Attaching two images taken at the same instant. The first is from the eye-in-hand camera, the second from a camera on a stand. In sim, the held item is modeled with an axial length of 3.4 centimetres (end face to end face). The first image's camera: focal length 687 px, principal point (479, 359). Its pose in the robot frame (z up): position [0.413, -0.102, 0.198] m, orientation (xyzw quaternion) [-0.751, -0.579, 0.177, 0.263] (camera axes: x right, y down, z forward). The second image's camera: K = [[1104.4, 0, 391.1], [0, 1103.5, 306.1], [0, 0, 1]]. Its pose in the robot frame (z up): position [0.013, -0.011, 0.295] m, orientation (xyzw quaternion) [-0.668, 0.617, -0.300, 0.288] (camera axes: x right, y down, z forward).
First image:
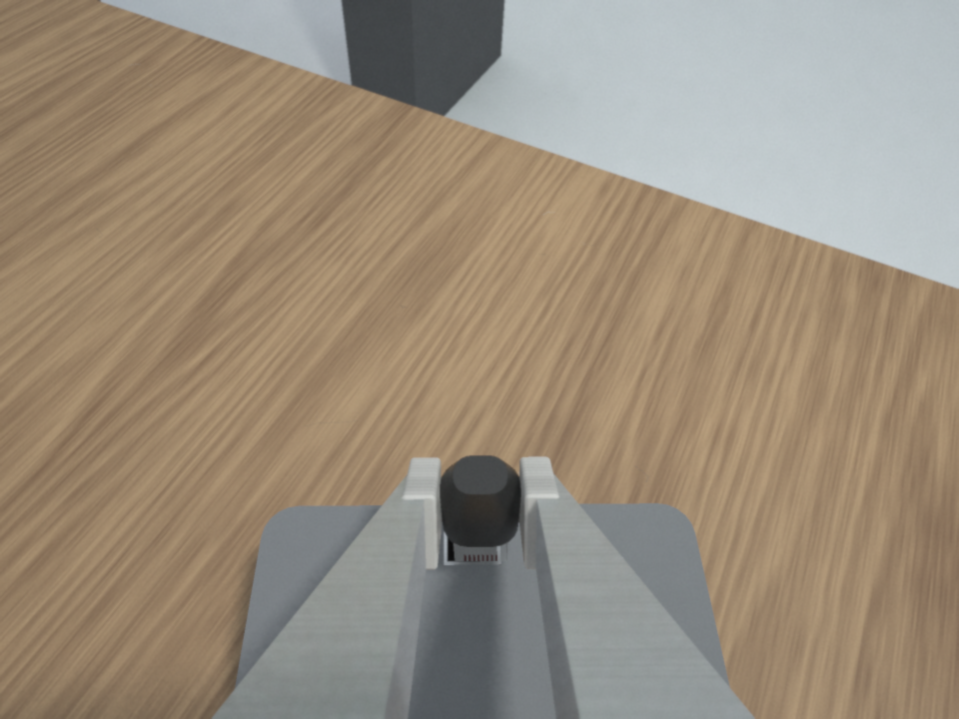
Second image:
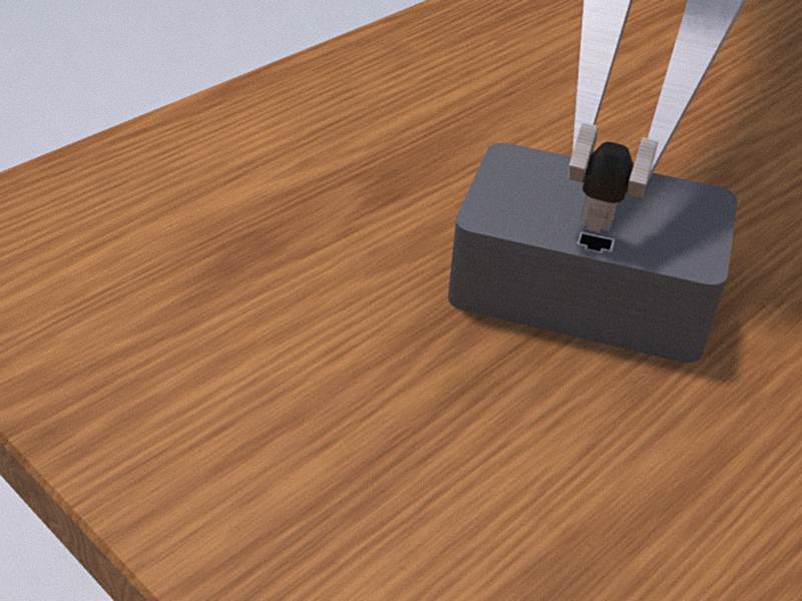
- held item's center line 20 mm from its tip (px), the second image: (606, 180)
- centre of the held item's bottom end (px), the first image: (480, 547)
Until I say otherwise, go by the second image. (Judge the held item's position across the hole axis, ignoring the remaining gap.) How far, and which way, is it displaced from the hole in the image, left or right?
1.6 mm left
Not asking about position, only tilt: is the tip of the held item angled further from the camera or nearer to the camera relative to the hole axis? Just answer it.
further
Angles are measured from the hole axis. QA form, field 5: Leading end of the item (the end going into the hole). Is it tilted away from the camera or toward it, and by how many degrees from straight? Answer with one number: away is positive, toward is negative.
2°
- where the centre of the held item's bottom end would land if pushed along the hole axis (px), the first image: (479, 558)
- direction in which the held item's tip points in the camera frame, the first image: [0.00, 0.62, 0.78]
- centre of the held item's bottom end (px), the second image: (595, 223)
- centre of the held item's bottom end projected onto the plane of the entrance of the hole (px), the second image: (592, 236)
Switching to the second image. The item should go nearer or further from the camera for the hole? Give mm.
Nearer, 2.8 mm.
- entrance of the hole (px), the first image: (472, 547)
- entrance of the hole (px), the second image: (595, 241)
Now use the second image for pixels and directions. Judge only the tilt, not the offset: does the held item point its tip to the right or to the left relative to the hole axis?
left
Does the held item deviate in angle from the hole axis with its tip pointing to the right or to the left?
left
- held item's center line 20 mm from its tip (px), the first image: (480, 508)
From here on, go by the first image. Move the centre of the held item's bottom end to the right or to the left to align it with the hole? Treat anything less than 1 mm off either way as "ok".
left
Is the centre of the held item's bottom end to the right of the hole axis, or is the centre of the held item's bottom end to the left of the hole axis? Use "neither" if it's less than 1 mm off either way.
right
